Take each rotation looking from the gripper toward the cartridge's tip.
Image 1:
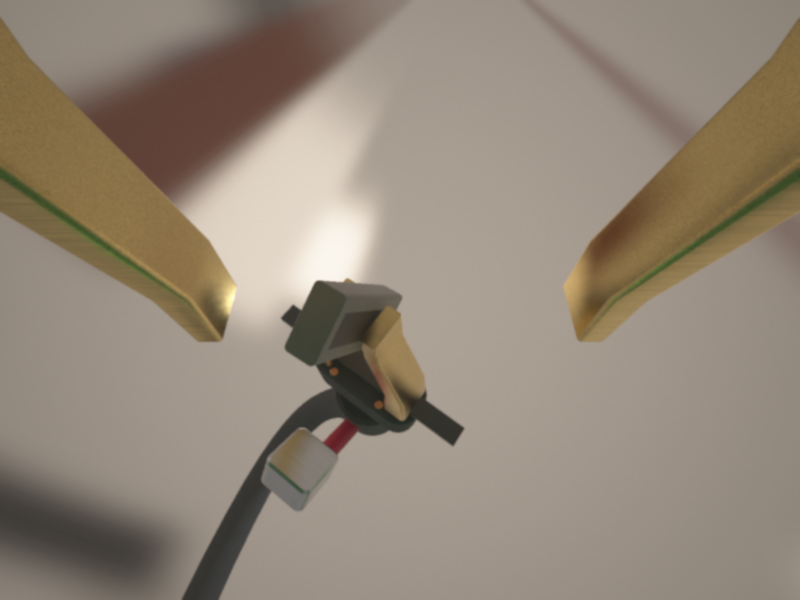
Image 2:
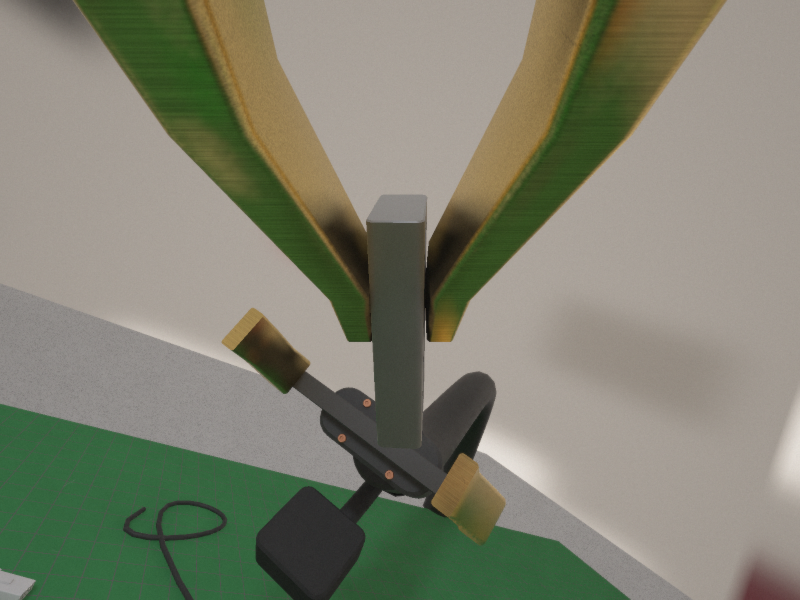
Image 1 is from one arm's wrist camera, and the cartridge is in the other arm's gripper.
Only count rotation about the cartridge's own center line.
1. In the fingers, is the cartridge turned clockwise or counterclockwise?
Clockwise

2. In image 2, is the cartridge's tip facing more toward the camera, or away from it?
Away
